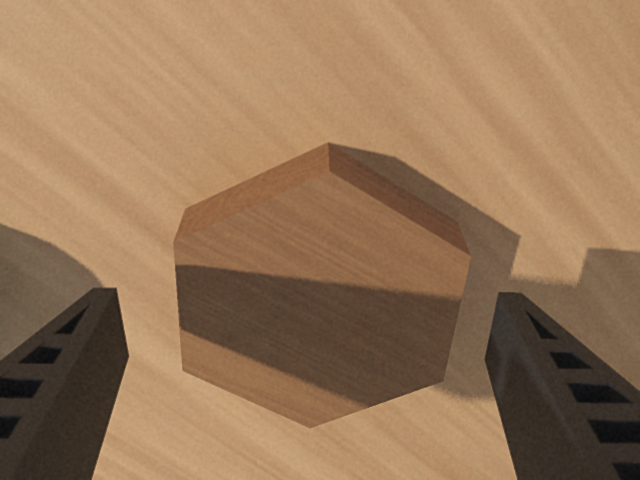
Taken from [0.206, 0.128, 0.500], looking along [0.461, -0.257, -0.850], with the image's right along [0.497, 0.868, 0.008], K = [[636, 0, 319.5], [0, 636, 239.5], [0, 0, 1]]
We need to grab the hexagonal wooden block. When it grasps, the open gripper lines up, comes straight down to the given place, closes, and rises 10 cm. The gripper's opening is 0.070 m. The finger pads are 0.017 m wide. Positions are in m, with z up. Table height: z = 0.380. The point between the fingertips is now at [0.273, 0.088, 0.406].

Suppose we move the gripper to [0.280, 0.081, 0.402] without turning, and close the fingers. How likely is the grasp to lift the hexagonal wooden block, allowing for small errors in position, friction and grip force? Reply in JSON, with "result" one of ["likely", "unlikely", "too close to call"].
{"result": "unlikely"}
